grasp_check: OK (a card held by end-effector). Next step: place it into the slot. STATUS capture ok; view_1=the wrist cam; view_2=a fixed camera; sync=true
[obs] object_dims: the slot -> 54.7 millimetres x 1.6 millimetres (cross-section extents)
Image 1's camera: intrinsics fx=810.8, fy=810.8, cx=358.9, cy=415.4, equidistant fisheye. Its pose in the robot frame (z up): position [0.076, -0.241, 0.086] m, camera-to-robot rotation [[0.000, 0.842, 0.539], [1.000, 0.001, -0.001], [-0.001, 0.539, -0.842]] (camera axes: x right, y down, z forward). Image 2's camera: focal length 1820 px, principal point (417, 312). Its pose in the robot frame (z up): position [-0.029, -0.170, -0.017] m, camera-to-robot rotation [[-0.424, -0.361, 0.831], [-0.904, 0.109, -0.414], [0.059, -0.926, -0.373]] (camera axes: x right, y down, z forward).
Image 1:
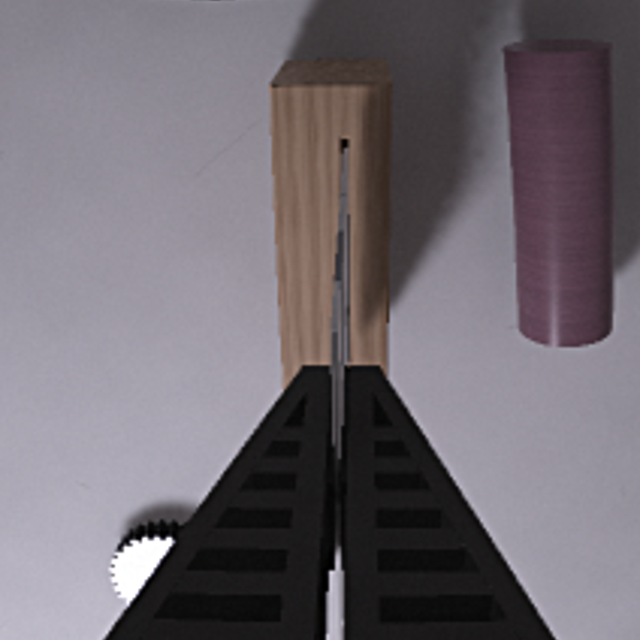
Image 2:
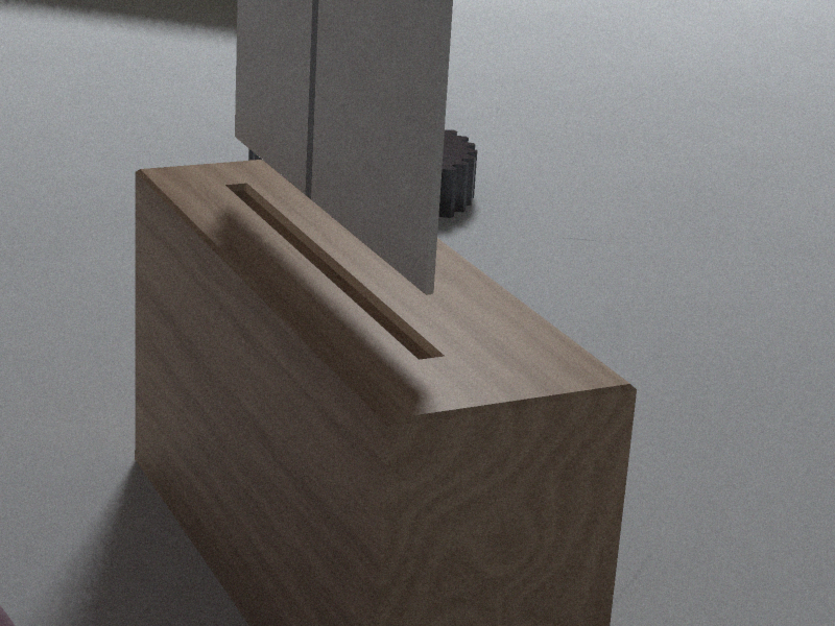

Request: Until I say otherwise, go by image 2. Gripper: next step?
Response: It's lined up and straight, so push it straight in.
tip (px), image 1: (346, 266)
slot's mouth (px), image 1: (346, 255)
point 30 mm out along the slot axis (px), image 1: (343, 311)
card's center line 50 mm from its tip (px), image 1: (342, 378)
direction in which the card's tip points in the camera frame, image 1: [0.00, -0.54, 0.84]
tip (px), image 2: (322, 207)
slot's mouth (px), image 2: (322, 260)
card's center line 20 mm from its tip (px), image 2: (330, 26)
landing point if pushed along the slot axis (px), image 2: (320, 260)
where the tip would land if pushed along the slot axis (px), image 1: (347, 256)
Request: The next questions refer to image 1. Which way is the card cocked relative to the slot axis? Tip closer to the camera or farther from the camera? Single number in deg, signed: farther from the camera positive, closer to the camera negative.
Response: 0
